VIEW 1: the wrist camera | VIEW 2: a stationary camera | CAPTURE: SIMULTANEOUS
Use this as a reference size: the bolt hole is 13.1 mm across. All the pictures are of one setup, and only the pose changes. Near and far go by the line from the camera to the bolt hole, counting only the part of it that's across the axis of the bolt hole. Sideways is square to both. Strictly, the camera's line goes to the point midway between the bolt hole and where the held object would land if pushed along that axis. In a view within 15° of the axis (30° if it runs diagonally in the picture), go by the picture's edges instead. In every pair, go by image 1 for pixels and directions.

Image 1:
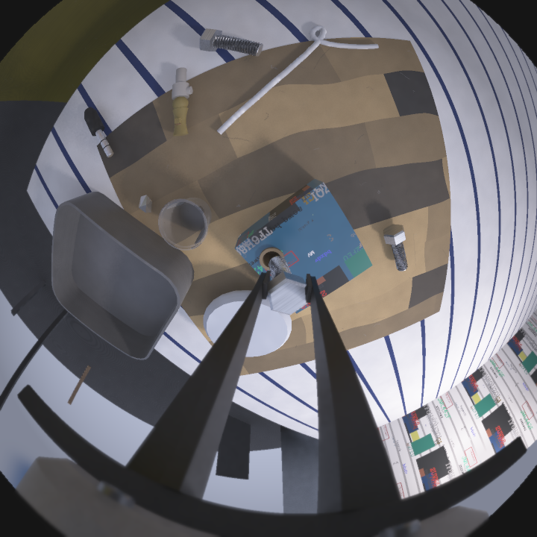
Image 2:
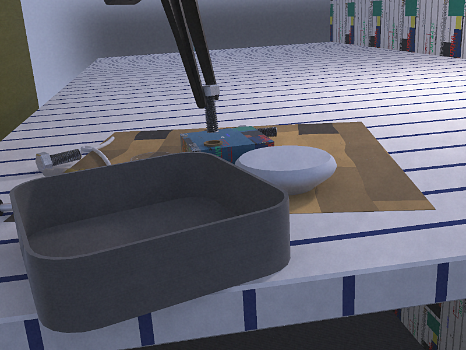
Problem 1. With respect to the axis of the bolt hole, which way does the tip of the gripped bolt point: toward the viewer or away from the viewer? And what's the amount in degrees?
4° away
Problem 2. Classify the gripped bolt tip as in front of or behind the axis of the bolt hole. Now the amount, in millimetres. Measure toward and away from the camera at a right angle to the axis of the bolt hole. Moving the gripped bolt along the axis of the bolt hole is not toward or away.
1.0 mm in front
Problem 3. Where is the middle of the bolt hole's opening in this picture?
[271, 259]
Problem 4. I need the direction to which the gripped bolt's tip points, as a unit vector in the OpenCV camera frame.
[-0.08, -0.40, 0.91]

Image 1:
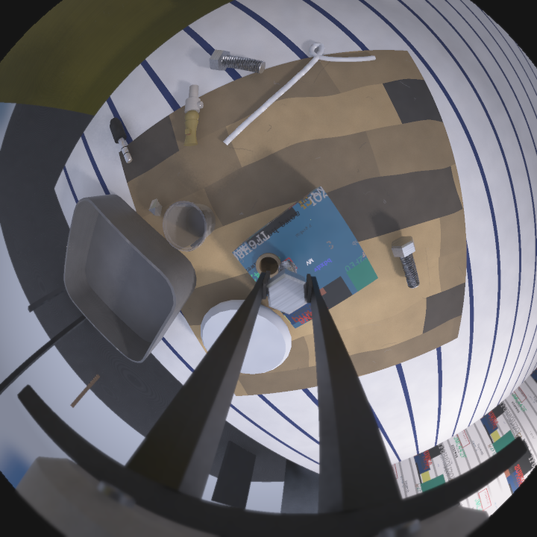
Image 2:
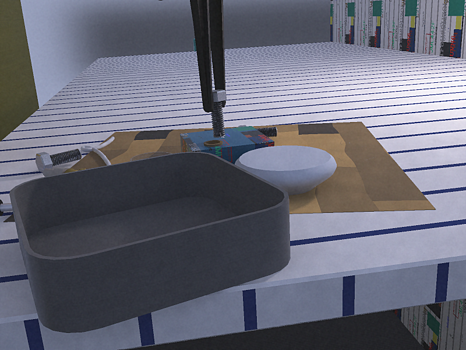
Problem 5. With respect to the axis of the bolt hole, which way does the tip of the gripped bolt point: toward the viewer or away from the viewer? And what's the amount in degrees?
3° away
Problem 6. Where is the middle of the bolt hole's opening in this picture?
[268, 266]
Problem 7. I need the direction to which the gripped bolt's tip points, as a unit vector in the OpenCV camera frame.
[0.10, -0.29, 0.95]

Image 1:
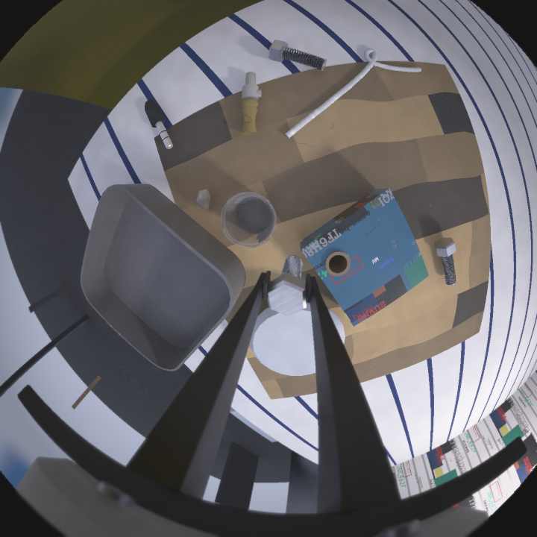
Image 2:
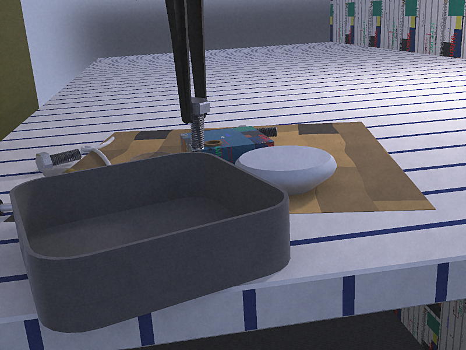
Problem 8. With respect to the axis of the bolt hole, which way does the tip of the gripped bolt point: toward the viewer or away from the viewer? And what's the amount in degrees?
5° toward
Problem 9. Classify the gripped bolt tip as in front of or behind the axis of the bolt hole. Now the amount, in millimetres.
11.2 mm in front
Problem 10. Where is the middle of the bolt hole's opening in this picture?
[338, 264]
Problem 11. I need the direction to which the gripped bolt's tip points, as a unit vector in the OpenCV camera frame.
[0.20, -0.44, 0.88]

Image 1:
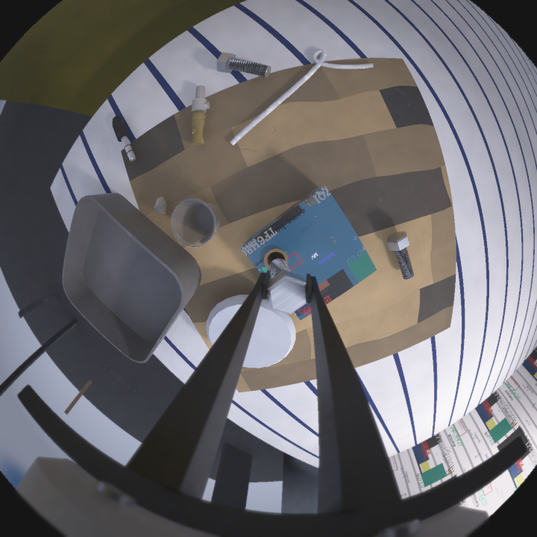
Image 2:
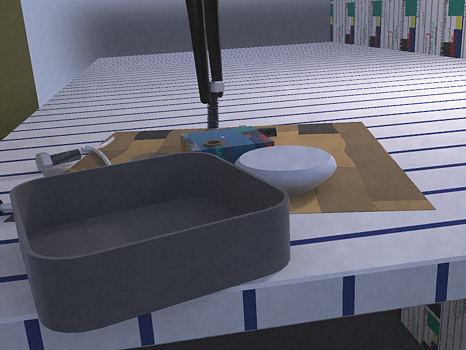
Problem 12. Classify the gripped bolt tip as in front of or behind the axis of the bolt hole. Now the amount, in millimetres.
0.1 mm behind
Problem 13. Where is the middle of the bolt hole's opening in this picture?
[276, 260]
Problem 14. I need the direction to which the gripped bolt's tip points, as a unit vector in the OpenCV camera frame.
[-0.06, -0.34, 0.94]

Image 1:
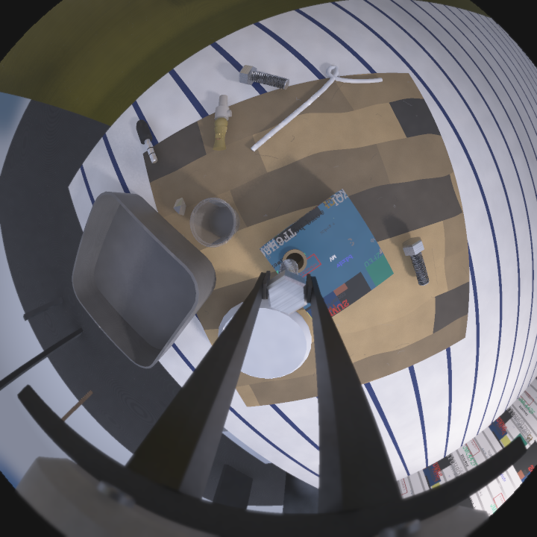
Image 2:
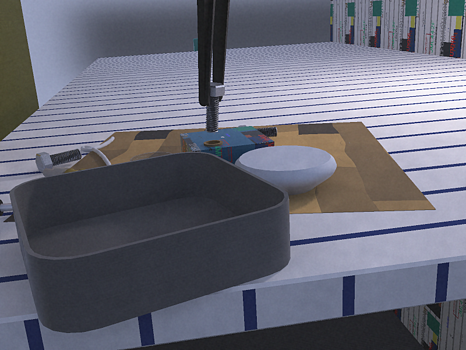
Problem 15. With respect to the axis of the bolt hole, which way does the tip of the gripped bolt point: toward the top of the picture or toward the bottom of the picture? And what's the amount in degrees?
7° up
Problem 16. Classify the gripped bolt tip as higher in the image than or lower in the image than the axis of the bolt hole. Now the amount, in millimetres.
1.3 mm lower
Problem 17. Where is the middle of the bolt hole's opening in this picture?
[294, 261]
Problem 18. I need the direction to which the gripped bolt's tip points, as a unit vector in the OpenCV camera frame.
[0.13, -0.33, 0.93]

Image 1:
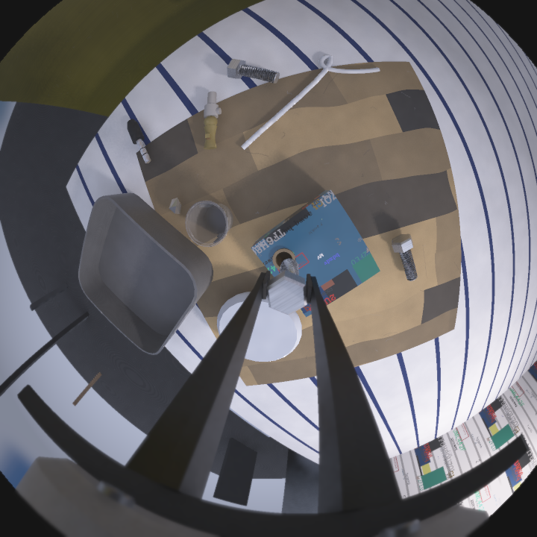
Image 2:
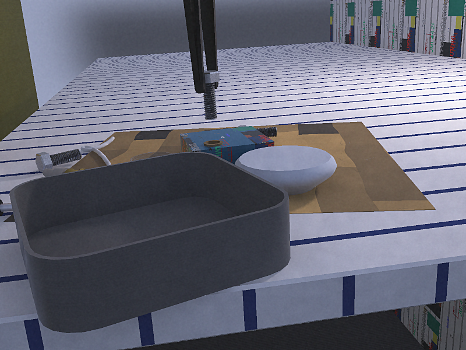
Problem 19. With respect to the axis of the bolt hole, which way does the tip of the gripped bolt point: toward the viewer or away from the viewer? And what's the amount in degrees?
0°
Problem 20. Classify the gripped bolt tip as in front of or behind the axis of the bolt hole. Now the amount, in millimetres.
3.1 mm in front
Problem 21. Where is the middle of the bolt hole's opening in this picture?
[284, 260]
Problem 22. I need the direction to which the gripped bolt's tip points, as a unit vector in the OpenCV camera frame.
[0.14, -0.34, 0.93]
